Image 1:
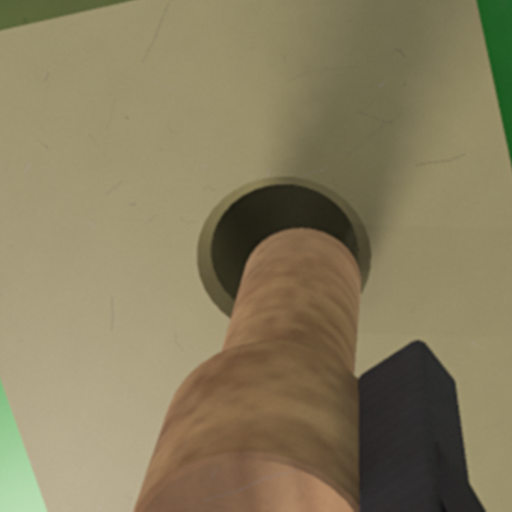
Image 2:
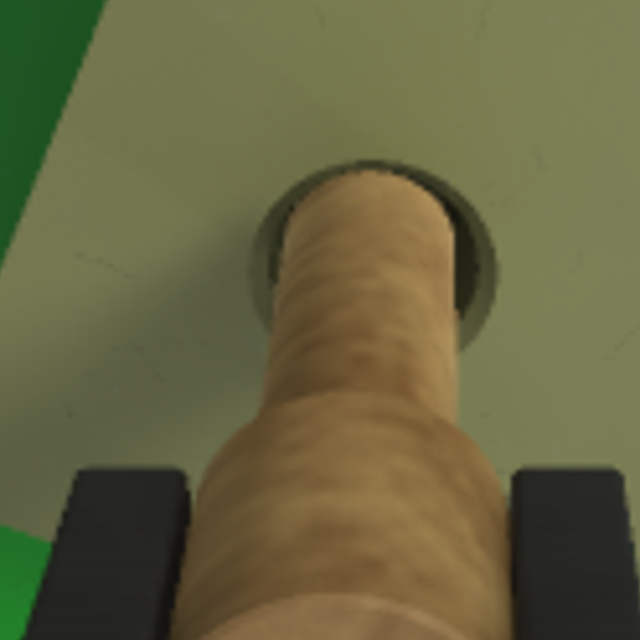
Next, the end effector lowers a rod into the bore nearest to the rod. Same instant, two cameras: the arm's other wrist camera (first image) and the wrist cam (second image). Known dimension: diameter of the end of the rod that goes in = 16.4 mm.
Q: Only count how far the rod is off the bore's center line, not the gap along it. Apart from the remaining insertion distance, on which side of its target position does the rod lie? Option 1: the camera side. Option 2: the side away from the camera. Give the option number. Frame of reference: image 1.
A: 2

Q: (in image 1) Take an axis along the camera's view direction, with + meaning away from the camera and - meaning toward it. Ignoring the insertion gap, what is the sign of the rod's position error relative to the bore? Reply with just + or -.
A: +

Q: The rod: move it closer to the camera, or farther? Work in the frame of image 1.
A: Closer

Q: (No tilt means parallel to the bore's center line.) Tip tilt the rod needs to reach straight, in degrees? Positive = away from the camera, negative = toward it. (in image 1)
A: -3°

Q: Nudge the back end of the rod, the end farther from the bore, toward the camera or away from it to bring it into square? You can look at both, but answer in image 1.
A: Away from it

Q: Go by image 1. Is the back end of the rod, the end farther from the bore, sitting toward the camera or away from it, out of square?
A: Toward the camera

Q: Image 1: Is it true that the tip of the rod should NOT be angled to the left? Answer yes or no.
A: no

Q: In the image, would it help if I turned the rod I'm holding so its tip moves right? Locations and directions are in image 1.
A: No

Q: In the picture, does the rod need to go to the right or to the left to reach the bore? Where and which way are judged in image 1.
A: It needs to go to the left.

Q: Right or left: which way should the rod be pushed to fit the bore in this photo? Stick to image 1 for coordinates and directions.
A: It should be pushed to the left.

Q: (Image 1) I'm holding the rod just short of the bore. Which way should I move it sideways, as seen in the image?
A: Left.
